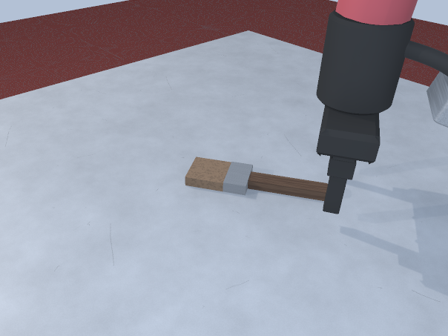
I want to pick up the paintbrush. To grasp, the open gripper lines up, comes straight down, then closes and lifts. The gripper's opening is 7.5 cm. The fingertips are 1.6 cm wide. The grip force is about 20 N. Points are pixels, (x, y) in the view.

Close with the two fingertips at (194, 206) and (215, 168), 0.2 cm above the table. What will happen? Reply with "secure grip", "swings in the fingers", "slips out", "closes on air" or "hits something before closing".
hits something before closing
